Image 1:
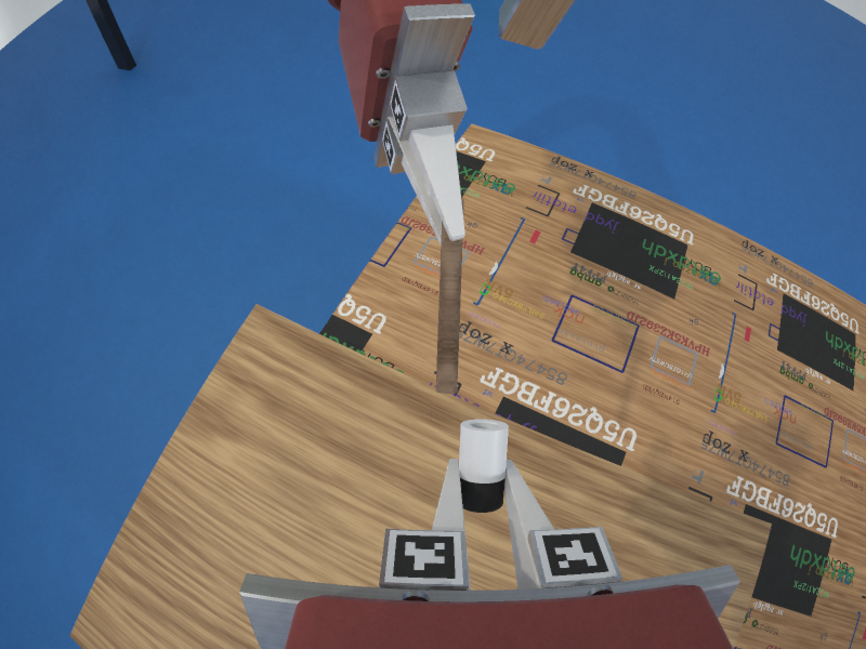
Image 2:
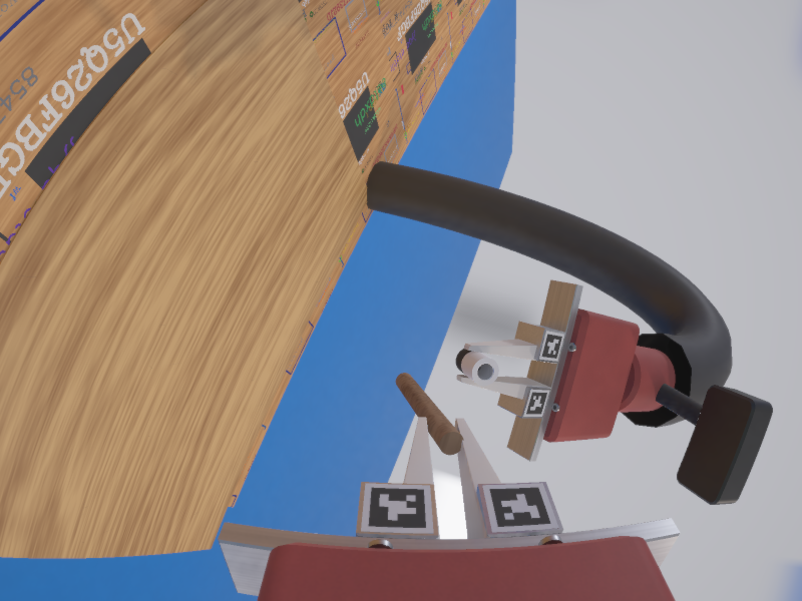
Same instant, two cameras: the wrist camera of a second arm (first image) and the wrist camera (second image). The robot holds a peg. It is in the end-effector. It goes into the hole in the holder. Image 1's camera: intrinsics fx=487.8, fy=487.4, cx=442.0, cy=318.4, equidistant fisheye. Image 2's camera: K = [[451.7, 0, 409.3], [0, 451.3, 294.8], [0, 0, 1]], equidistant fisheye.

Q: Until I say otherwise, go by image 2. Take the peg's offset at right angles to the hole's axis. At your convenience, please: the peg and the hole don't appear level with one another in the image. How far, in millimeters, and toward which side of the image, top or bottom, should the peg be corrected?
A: Toward the top, 0.9 mm
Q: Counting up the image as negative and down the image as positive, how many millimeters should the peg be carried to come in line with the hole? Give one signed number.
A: -0.9 mm
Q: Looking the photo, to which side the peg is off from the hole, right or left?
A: Left
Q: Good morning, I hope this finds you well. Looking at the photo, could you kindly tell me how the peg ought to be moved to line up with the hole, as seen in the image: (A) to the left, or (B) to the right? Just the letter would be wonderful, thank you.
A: B
